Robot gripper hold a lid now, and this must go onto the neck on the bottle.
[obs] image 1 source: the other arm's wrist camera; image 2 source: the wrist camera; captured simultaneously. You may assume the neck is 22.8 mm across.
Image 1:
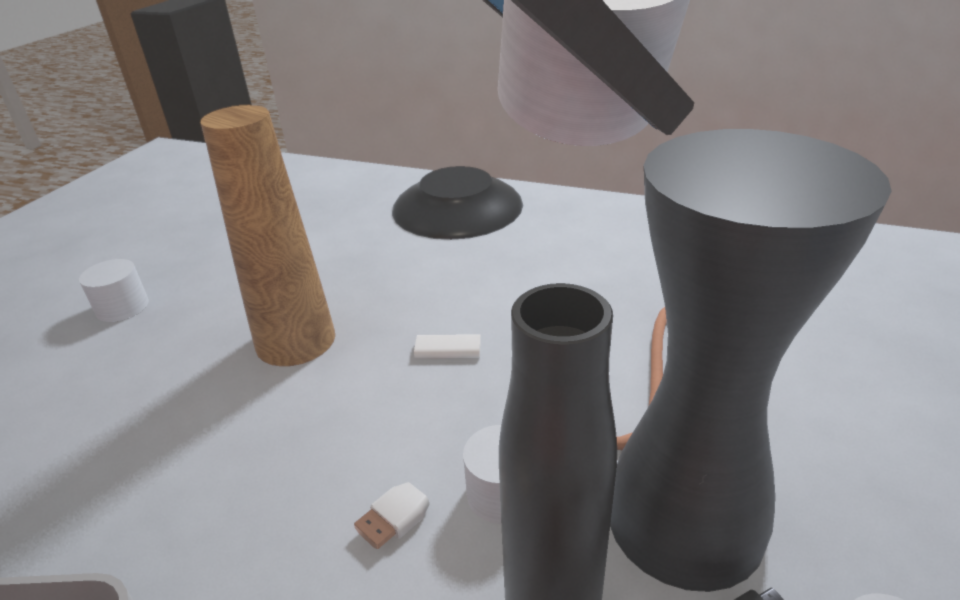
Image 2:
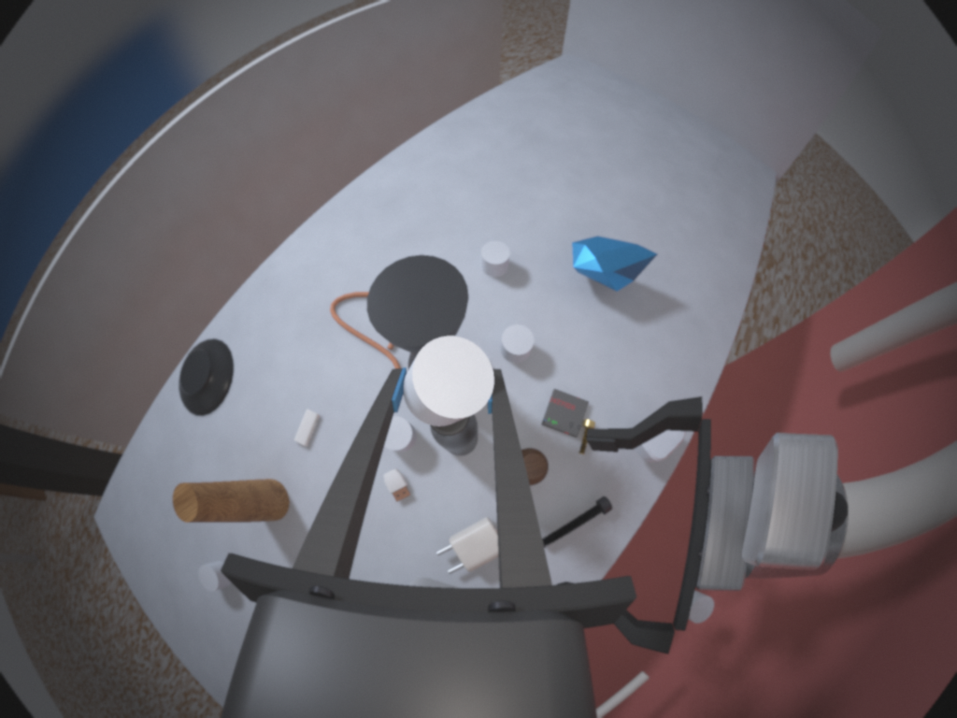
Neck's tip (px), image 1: (561, 310)
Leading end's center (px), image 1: (576, 94)
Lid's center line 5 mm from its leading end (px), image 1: (581, 70)
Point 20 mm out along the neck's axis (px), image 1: (564, 232)
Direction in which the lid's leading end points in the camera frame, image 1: [-0.04, 0.59, 0.81]
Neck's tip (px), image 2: (448, 414)
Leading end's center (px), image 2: (438, 390)
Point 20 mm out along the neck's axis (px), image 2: (444, 407)
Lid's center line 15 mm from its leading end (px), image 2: (447, 382)
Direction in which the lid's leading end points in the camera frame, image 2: [-0.33, 0.28, 0.90]
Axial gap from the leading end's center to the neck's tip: 49 mm
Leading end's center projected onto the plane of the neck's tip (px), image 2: (448, 411)
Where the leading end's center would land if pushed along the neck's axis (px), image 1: (568, 309)
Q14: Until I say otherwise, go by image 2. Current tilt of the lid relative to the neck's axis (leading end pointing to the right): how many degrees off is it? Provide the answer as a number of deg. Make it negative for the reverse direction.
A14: -19.2
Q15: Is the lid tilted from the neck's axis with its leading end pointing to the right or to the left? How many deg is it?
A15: 19.2° left
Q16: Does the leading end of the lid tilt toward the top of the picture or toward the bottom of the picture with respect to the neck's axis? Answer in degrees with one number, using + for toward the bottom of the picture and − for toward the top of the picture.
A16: -0.9
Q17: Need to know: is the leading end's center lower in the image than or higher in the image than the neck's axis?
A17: Higher
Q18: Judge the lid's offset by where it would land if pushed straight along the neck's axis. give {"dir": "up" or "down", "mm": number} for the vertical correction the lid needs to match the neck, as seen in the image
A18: {"dir": "down", "mm": 2}
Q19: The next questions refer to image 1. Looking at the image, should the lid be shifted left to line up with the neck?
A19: Yes
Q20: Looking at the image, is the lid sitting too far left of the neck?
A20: No
